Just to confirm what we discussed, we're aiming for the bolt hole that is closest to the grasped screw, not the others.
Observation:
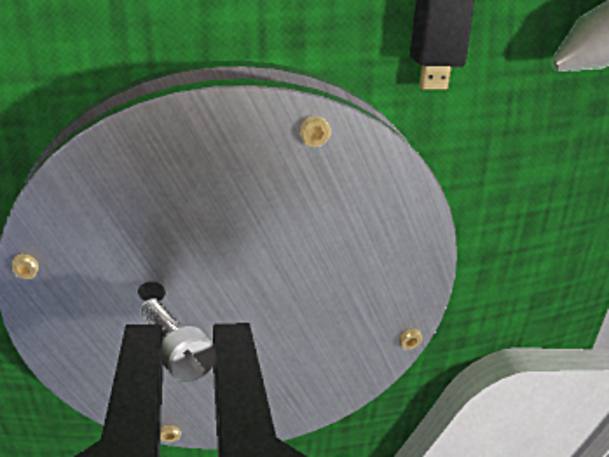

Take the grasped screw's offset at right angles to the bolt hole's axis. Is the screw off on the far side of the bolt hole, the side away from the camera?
Yes

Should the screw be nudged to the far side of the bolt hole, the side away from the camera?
No

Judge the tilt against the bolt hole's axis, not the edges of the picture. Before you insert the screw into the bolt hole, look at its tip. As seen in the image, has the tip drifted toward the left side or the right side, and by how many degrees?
The left side, 22.0 degrees

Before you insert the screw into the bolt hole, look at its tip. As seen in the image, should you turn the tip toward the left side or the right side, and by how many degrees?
The right side, 22.0 degrees

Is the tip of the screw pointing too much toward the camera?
No
